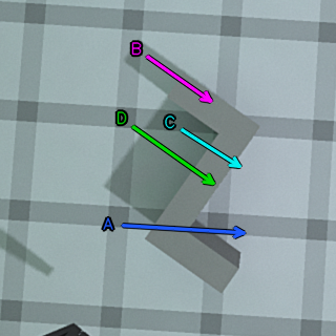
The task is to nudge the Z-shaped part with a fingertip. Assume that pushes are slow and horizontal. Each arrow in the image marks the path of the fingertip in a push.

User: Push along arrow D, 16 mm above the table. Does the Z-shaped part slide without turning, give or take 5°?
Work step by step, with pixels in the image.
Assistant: The push goes from [133, 127] to [213, 183].
In the image, it goes mostly right.
The center of mass is at [206, 179].
The push's line passes through the center of mass.
Pushing right, through the center of mass, slides it with almost no turn.
Answer: Yes
